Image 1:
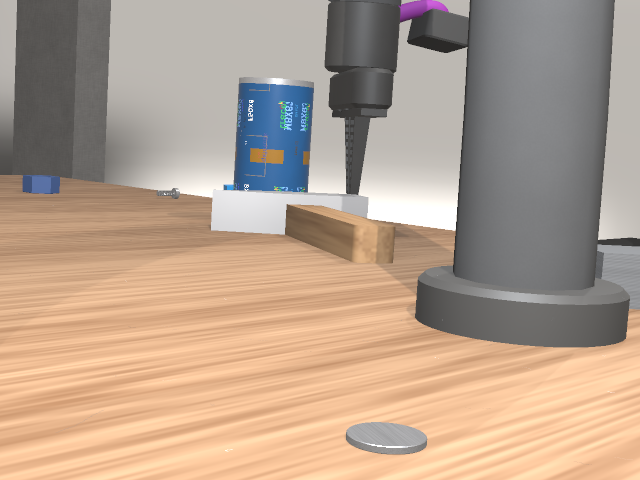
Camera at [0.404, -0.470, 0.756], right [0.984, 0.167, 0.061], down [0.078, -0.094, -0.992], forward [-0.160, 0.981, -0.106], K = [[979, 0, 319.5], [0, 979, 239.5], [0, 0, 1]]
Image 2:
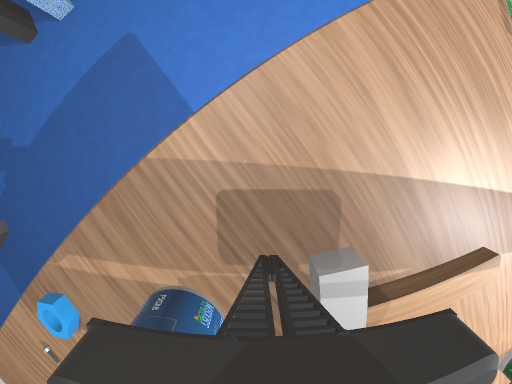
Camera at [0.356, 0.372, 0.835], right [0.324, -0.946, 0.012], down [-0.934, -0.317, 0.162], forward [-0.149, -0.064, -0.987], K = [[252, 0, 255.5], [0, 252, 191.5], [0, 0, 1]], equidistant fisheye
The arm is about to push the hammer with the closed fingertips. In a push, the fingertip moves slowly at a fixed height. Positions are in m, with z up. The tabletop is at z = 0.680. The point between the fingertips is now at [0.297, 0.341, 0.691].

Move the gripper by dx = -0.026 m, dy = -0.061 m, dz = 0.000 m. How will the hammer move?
It slides, and turns clockwise by about 10° (seen from above).

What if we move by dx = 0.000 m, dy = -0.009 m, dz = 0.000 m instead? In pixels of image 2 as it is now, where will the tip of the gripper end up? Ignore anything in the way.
[282, 262]

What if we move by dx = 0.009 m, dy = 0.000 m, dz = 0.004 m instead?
[273, 248]

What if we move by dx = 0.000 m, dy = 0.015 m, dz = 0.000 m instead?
[245, 251]

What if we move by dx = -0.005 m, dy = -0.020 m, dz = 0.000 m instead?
[294, 274]

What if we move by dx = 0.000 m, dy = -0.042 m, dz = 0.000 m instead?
[327, 275]
